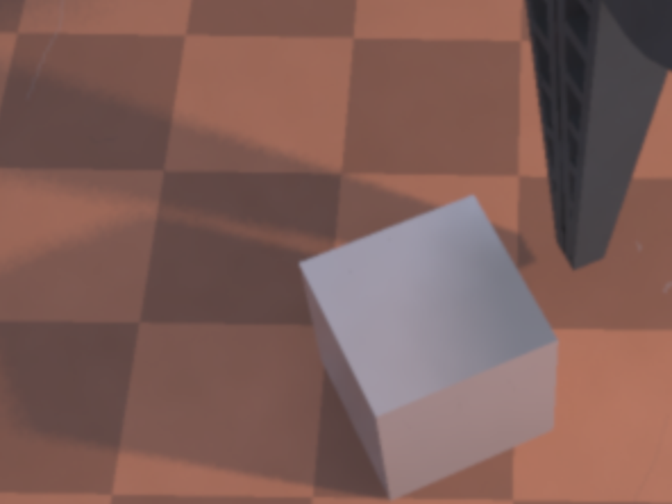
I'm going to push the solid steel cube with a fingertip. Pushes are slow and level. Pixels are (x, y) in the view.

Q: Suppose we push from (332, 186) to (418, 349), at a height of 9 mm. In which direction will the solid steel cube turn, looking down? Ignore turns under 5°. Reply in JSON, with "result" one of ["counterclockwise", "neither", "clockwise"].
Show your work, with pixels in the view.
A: In the view, it goes mostly down.
The center of mass is at (431, 350). Projected to the push's height, it's at (434, 376).
The push's line passes through the center of mass.
Pushing down, through the center of mass, slides it with almost no turn.
Answer: {"result": "neither"}
